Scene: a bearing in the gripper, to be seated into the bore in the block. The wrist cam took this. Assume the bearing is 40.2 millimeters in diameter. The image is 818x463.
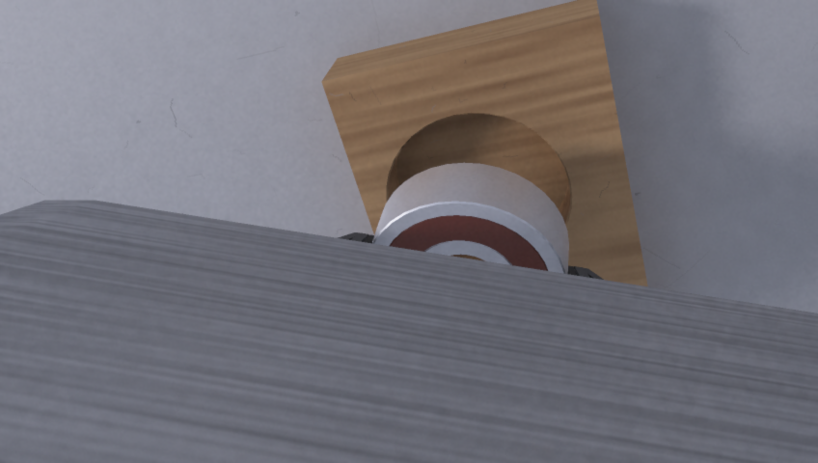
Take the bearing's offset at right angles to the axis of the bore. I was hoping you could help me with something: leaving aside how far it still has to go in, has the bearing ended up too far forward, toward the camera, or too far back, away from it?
back
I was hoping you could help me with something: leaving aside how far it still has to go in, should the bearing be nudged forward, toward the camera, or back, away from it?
forward
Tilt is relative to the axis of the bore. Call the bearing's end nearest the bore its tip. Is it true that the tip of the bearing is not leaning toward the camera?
No
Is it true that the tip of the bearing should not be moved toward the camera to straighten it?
Yes
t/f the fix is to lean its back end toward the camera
true
